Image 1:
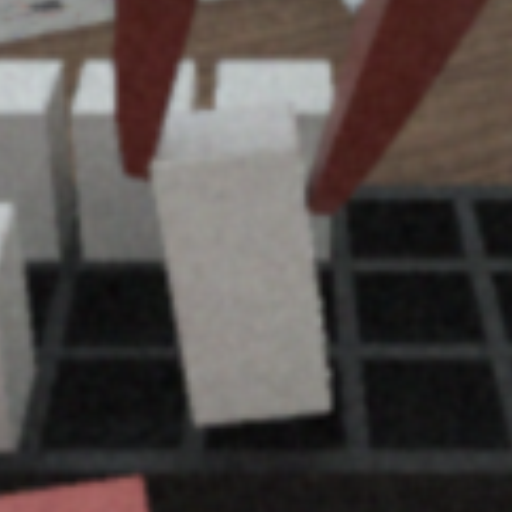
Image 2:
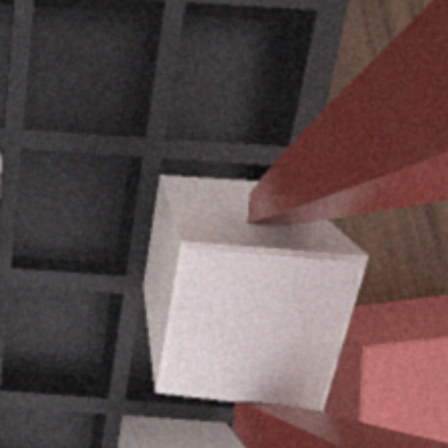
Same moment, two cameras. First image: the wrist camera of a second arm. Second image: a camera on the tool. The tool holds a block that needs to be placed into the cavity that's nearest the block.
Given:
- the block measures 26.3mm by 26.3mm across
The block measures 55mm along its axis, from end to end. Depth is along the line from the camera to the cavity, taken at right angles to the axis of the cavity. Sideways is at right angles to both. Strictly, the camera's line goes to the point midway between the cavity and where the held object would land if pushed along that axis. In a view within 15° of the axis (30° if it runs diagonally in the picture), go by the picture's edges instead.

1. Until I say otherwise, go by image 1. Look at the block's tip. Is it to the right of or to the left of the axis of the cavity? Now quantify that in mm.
2 mm left
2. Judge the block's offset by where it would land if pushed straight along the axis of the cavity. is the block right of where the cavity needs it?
no
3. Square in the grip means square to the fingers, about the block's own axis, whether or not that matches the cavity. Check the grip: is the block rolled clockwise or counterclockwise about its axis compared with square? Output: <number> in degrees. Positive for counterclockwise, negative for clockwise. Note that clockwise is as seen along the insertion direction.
-3
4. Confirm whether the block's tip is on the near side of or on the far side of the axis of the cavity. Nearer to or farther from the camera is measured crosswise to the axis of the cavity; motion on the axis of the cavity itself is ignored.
Far side
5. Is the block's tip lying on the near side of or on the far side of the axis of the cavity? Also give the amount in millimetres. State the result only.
1 mm to the far side
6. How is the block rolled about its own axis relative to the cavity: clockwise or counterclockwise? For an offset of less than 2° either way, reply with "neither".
neither
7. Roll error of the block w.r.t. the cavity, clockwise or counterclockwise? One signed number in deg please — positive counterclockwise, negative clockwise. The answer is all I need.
1
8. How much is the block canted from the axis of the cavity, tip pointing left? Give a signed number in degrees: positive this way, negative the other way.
-7
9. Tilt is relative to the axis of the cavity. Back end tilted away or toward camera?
away
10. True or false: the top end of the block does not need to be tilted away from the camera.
True
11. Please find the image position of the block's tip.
(262, 384)
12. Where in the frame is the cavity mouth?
(275, 402)
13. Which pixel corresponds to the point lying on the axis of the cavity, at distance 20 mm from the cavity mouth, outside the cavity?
(275, 322)
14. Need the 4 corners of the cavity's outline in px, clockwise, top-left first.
(209, 358), (340, 358), (347, 450), (203, 450)
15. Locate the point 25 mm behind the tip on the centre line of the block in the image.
(246, 274)
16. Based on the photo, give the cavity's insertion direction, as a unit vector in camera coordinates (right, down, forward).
[0.00, 0.86, 0.50]
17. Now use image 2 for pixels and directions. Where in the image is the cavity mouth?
(212, 223)
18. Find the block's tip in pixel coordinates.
(210, 236)
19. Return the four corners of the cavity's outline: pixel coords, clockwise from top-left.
(161, 157), (285, 166), (260, 286), (143, 277)
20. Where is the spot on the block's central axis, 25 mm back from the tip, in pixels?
(226, 270)
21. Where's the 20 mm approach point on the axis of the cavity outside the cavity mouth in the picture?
(242, 237)
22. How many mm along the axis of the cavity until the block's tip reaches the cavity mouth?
4 mm
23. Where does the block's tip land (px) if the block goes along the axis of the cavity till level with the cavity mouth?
(205, 234)
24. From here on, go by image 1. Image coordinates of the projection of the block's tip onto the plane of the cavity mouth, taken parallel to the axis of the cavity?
(262, 398)
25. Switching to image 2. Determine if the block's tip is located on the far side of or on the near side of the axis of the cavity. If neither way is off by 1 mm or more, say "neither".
neither
